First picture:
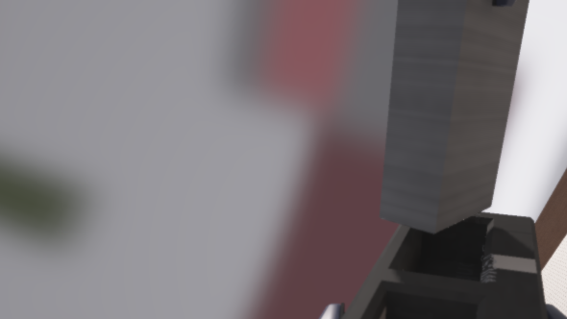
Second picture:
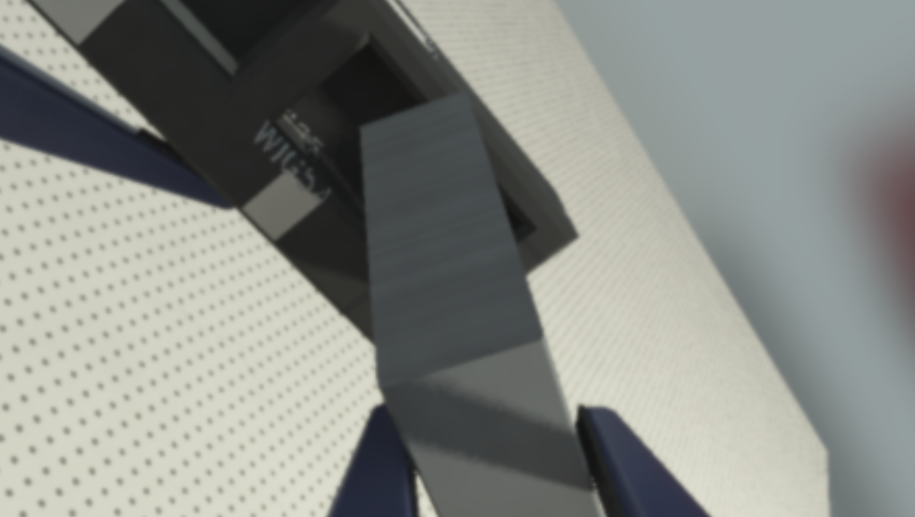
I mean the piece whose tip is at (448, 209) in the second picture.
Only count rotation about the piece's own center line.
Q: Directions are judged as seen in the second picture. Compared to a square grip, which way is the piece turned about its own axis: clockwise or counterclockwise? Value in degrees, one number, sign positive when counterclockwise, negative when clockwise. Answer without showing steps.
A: 22
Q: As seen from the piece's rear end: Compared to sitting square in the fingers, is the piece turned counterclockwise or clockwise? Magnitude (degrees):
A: counterclockwise, 22 degrees
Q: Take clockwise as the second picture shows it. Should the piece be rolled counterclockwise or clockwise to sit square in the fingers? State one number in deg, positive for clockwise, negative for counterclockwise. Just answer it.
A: 22
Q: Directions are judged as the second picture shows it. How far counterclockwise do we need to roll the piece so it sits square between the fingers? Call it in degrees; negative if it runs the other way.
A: -22
